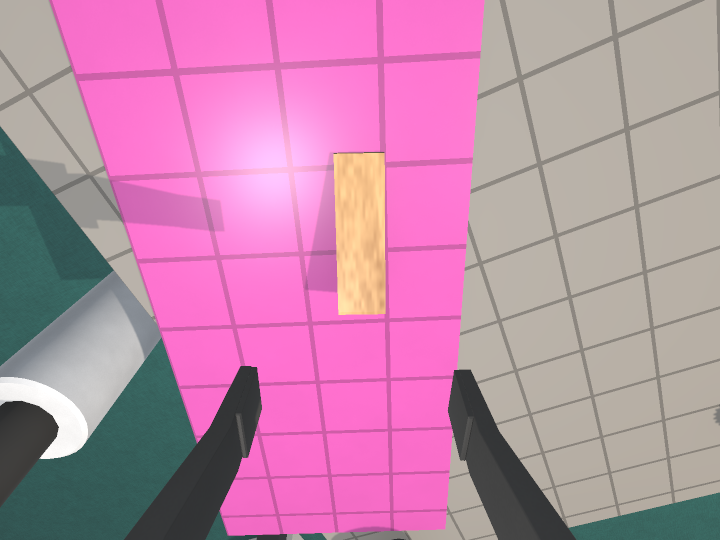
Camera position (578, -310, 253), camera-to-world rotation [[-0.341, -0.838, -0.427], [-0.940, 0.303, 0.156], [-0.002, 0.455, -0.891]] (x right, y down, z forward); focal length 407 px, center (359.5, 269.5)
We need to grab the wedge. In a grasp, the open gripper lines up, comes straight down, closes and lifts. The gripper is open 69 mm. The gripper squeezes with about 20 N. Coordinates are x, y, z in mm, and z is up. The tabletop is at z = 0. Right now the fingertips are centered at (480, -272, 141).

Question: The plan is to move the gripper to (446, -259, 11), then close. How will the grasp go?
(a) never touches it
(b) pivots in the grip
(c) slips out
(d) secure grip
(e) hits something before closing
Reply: d

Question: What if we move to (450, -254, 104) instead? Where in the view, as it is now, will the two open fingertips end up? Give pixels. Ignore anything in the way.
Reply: (269, 385) and (412, 387)

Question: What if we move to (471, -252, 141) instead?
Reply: (220, 417) and (402, 420)

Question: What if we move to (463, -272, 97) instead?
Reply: (296, 347) and (441, 349)

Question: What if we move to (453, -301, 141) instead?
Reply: (359, 419) and (541, 421)
